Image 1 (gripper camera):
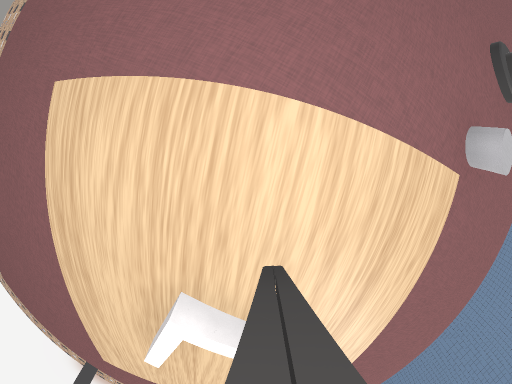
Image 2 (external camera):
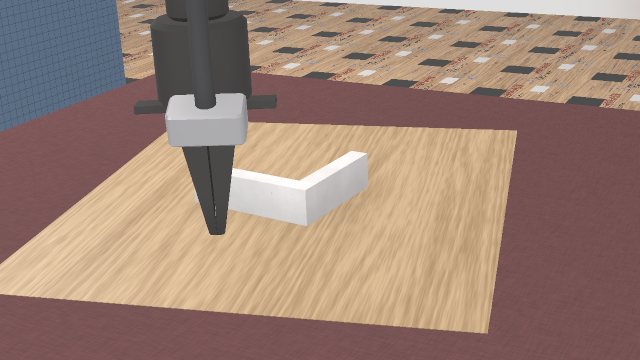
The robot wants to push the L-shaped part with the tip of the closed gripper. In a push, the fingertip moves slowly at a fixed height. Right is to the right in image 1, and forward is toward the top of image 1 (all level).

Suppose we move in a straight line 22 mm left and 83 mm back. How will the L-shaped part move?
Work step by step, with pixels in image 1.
The push goes from (272, 268) to (242, 341).
In image 1, it goes mostly down.
The center of mass is at (206, 341). Projected to the push's height, it's at (207, 337).
The push's line passes right of the center of mass.
Pushing down, right of the center of mass, turns it clockwise.
Answer: It slides, and turns clockwise by about 15° (seen from above).
